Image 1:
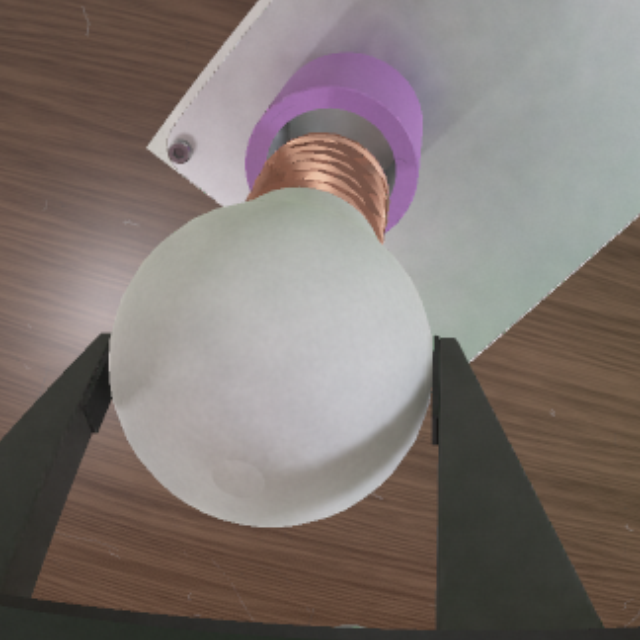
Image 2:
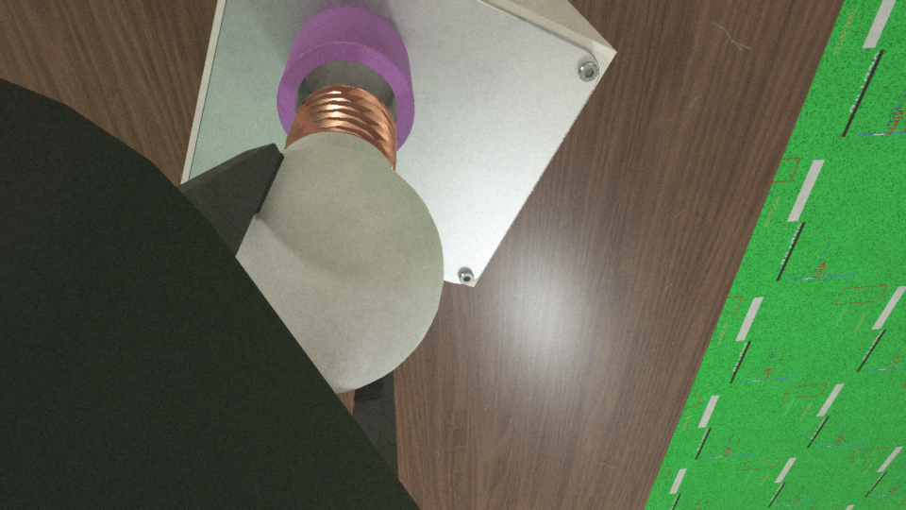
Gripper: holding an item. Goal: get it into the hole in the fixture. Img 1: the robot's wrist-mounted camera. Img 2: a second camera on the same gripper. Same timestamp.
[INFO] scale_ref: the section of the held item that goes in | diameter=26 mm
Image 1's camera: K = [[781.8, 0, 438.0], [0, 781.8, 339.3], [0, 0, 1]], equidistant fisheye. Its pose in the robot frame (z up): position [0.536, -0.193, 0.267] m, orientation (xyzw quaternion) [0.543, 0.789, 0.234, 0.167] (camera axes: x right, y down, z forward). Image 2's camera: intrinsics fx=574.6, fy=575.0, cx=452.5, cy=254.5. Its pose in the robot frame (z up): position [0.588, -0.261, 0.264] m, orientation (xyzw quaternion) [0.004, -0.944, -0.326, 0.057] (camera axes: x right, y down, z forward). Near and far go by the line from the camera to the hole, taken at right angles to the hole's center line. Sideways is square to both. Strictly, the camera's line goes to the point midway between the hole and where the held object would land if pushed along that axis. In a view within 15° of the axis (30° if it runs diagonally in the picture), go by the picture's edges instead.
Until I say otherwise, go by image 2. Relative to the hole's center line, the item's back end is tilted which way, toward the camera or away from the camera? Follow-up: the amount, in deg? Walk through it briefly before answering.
Leading end at [345, 131]
50 mm back along its center line: [324, 255]
If it were straight, that would be at [334, 252]
The difference has a component of 4.0 px away from the camera
At about 4.26 px/mm, that's 4.0 / 4.26 = 0.9 mm
Its back end leans asin(0.9 / 50) = 1° that way, so its leading end points toward the camera
Final answer: away, 1°

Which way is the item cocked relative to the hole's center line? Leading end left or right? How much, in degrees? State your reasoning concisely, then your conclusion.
Leading end at [345, 131]
50 mm back along its center line: [324, 255]
If it were straight, that would be at [334, 252]
The difference has a component of 9.9 px left
At about 5.54 px/mm, that's 9.9 / 5.54 = 1.8 mm
Its back end leans asin(1.8 / 50) = 2° that way, so its leading end points right
Final answer: right, 2°

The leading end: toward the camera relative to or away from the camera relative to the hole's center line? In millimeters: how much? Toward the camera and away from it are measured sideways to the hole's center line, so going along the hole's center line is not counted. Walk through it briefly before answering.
Image 2: leading end at [345, 131], hole at [347, 110]
Image 1: leading end at [324, 192], hole at [330, 170]
Let g be the gap along the axis, d the offset away from image 2's camera, and s the offset to the right in image 2
s ≈ 0.2 mm
In image 2 it looks 5.0 mm out along the axis: 0.41 g + 0.91 d = 5.0
In image 1 it looks 0.4 mm across the axis (right is positive): 0.99 d + 0.12 s = 0.4
Solving: g = 11.4 mm, d = 0.4 mm
Final answer: away, 0.4 mm
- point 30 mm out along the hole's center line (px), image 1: [307, 234]
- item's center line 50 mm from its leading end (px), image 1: [276, 345]
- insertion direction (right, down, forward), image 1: [0.01, -0.55, 0.83]
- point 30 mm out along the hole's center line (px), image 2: [341, 166]
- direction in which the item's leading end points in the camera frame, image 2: [-0.07, -0.63, 0.78]
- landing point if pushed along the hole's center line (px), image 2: [347, 112]
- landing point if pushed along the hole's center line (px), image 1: [332, 170]
